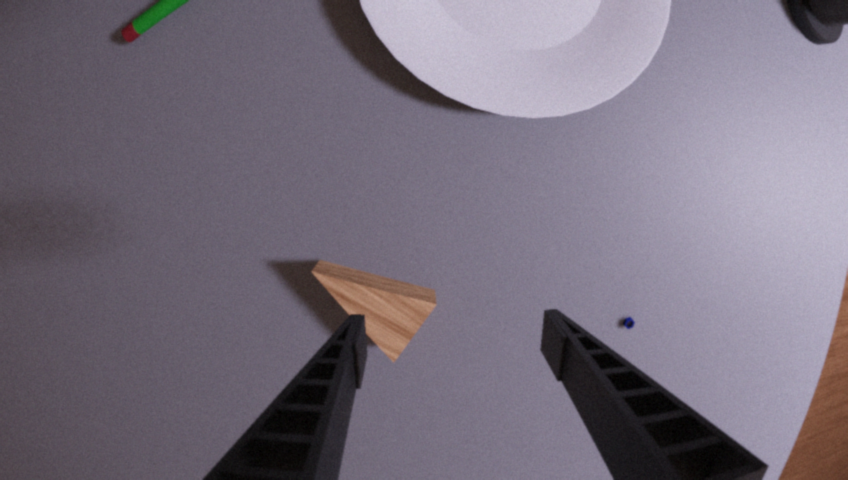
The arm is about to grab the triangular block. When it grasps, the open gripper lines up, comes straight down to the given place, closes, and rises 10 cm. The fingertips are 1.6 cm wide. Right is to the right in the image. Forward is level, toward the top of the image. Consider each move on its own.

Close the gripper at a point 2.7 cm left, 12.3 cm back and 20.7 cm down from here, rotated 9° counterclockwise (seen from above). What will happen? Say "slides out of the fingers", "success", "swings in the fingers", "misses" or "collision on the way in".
collision on the way in

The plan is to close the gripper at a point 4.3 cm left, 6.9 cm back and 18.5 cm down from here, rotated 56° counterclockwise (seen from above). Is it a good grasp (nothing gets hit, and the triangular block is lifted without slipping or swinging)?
Yes.

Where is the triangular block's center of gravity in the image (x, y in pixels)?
(382, 306)
